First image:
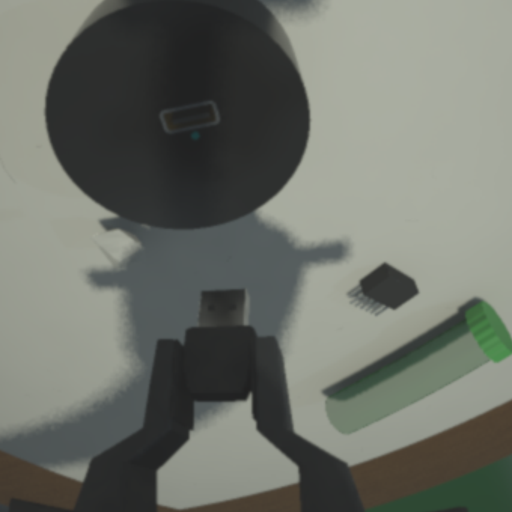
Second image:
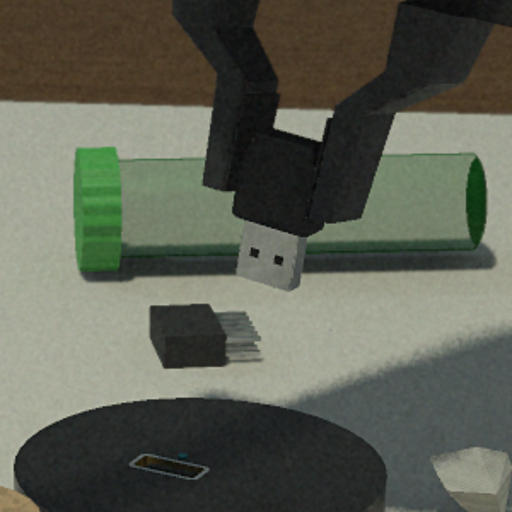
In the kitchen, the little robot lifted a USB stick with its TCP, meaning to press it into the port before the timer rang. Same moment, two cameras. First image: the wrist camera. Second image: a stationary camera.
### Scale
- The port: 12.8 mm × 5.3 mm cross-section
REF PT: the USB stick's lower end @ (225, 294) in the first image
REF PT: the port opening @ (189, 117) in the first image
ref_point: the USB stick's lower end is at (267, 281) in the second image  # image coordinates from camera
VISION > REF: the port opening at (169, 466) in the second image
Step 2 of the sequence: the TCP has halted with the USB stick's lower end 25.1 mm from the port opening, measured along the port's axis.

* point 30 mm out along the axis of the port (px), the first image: (182, 197)
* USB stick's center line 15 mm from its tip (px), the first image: (221, 344)
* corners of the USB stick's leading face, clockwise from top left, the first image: (200, 290), (246, 287), (249, 297), (205, 299)
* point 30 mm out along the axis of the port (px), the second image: (172, 314)
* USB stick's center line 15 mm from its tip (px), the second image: (279, 208)
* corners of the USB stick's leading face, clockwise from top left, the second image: (235, 275), (246, 270), (299, 287), (289, 292)
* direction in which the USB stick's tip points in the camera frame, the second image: [-0.12, 0.90, 0.42]
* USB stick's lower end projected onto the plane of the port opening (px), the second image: (262, 401)
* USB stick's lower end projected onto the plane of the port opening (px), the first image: (222, 226)
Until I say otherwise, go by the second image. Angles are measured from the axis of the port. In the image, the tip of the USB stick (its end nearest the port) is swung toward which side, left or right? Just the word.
left
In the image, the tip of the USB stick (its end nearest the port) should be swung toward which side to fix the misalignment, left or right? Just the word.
right
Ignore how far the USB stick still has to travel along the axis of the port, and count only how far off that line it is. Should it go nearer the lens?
Yes
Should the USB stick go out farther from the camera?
No
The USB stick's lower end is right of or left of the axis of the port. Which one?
right
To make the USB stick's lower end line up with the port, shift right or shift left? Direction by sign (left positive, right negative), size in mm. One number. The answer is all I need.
17.6
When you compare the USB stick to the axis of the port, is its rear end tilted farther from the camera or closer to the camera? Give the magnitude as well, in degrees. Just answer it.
1 degree closer
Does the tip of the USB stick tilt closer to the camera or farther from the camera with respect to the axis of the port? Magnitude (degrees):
1 degree farther
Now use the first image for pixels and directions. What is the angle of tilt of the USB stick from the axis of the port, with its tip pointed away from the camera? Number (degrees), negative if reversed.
-4
